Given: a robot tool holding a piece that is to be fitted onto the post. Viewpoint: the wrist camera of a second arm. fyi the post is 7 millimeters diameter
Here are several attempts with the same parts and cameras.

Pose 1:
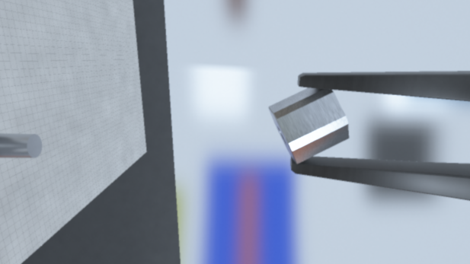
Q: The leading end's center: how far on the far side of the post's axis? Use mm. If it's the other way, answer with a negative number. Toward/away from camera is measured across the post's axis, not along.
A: -1.3
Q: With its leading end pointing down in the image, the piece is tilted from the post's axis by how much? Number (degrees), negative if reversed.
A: 26.8
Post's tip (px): (34, 145)
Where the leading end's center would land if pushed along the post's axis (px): (32, 130)

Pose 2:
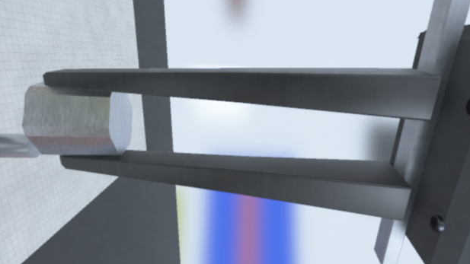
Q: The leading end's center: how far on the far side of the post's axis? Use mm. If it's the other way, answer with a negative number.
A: 0.0
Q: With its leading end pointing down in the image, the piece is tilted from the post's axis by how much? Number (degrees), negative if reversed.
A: 0.0
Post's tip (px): (34, 145)
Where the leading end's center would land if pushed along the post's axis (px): (34, 117)

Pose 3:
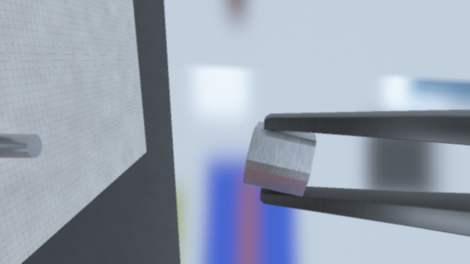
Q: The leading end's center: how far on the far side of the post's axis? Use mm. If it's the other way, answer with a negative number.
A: 0.3
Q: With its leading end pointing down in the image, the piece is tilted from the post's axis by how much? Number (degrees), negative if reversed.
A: -12.2
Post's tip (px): (34, 145)
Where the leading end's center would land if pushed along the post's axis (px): (35, 150)

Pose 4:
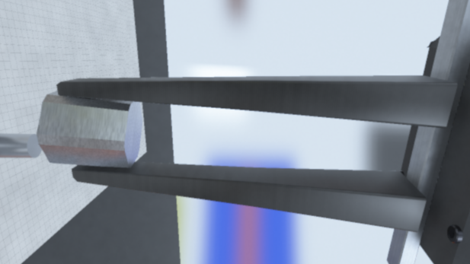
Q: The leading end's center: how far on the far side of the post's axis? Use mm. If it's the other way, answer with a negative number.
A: -2.1
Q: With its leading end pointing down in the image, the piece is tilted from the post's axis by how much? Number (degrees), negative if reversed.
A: -4.5
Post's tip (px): (34, 145)
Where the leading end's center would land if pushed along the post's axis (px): (30, 124)

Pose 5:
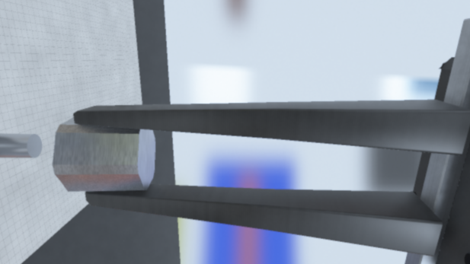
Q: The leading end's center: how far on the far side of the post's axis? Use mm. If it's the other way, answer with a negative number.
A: -2.3
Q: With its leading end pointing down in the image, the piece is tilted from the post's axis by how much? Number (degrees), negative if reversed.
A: 0.0
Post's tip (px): (34, 145)
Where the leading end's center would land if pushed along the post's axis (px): (29, 153)

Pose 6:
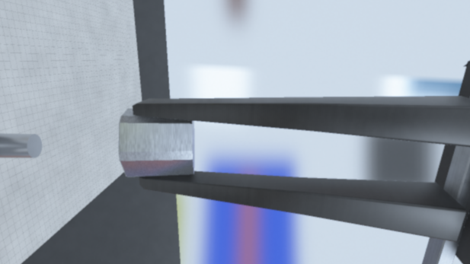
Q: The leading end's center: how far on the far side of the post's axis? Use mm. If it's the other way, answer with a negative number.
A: 3.2
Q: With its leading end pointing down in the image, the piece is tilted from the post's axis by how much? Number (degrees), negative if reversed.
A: 1.2
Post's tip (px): (34, 145)
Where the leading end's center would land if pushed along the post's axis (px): (41, 141)

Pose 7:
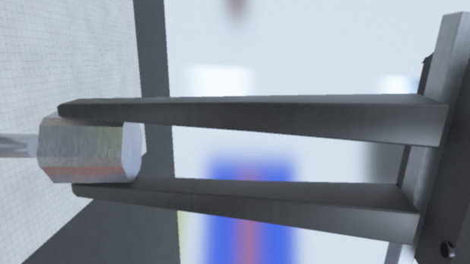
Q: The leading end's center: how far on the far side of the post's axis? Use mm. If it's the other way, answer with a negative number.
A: 0.0
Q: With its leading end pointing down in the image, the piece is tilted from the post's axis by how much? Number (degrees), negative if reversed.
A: 0.0
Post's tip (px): (34, 145)
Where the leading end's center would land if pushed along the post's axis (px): (34, 145)

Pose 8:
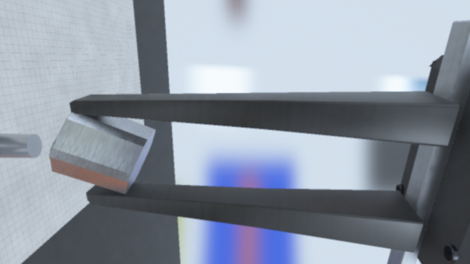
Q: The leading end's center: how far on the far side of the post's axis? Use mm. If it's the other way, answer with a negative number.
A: -0.4
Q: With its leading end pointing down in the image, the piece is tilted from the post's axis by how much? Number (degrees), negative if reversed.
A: -21.8
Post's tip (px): (34, 145)
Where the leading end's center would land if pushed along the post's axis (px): (34, 135)
